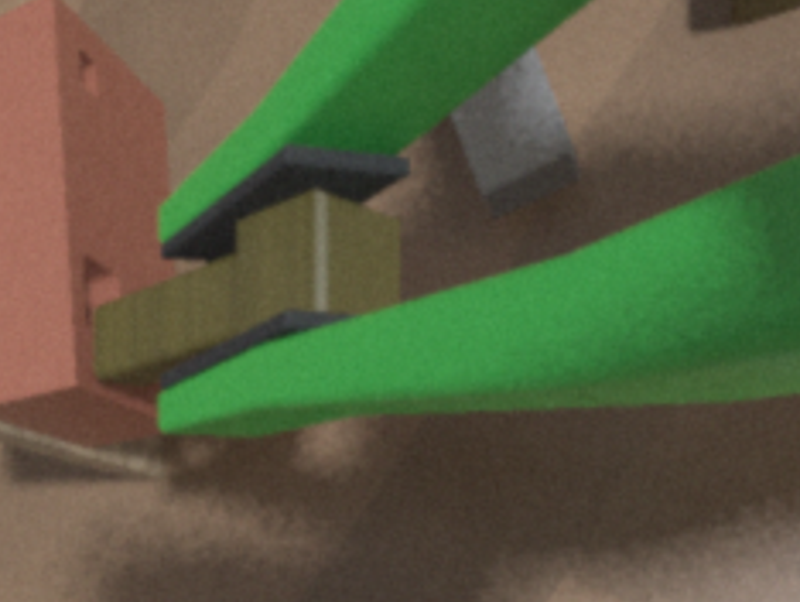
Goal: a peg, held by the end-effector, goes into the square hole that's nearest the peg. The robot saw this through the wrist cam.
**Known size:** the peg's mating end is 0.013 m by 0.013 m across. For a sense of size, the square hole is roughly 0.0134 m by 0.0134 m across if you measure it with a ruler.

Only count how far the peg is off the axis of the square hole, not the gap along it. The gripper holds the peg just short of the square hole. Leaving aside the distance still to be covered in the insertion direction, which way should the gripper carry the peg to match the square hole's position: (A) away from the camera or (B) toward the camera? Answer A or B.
A
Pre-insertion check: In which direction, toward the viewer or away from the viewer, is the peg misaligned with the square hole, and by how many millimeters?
Toward the viewer, 6.1 mm
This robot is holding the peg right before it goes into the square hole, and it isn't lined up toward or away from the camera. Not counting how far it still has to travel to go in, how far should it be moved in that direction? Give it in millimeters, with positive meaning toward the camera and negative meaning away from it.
-6.1 mm
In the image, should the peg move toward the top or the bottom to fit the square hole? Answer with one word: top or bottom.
top
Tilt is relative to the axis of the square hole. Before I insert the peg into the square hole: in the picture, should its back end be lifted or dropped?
Dropped
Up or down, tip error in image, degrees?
Down 3°
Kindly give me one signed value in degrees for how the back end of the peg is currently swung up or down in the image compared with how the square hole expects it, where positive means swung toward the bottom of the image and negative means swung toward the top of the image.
-3°
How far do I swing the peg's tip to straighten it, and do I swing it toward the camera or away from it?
21°, toward the camera
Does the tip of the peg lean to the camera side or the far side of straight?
It leans to the far side, by 21°.
